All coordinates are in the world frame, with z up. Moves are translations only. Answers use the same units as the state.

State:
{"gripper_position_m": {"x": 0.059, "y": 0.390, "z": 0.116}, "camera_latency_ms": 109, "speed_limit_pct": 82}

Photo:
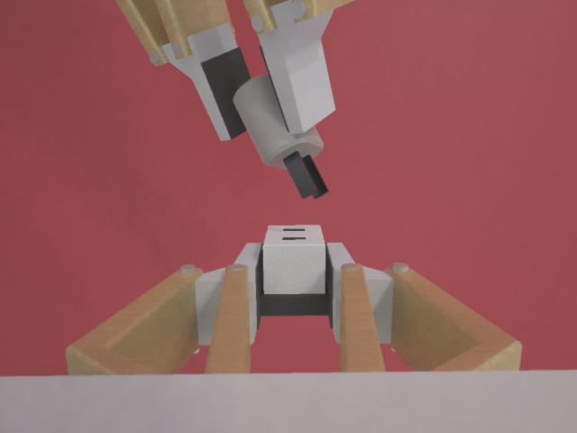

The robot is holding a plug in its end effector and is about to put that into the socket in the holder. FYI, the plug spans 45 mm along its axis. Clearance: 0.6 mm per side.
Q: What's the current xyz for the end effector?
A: {"x": 0.059, "y": 0.390, "z": 0.116}
